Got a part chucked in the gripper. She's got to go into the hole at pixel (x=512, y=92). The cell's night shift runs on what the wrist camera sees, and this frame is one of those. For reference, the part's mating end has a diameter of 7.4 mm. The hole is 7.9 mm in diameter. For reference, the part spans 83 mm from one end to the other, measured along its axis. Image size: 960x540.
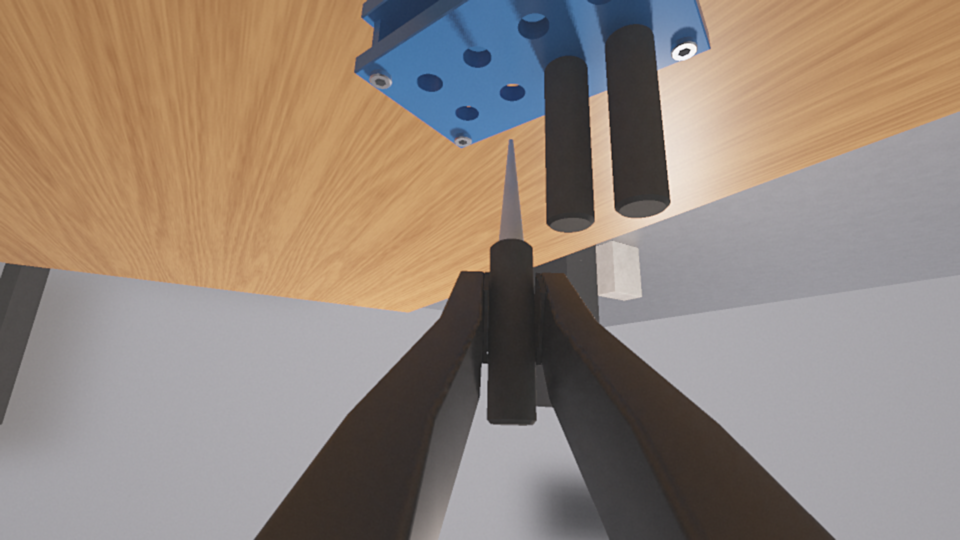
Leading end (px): (511, 140)
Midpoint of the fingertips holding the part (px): (511, 306)
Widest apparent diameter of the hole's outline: 26 px
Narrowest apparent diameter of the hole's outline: 17 px
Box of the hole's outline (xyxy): [499, 83, 525, 101]
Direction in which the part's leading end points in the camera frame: [0.02, -0.93, 0.37]
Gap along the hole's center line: 12.4 mm
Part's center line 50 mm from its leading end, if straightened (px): (509, 298)
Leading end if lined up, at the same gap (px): (512, 128)
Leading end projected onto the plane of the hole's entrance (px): (511, 106)
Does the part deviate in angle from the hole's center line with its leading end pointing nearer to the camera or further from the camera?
Further
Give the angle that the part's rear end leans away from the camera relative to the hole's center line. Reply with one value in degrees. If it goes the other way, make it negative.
-6
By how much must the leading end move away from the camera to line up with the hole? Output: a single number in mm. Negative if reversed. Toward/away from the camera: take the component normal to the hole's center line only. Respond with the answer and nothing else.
-6.4
